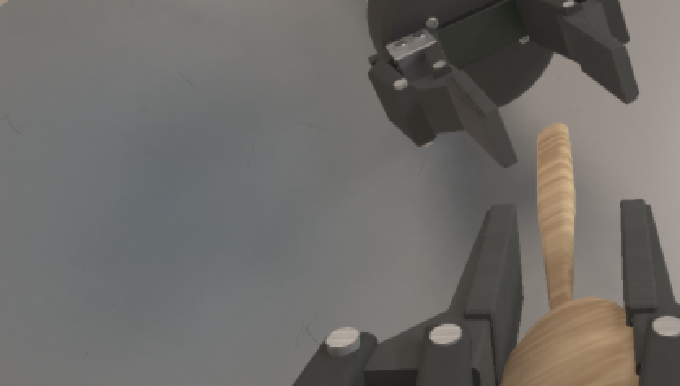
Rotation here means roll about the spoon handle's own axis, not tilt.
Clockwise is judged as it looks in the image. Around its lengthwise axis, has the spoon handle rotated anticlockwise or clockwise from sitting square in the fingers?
anticlockwise
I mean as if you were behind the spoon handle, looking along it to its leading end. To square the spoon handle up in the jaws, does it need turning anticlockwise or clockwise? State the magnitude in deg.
27° clockwise
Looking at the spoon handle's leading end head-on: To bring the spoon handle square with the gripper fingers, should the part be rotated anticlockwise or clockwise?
anticlockwise
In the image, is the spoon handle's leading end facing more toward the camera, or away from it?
away
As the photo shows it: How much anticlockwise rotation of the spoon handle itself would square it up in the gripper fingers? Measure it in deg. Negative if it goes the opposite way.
-27
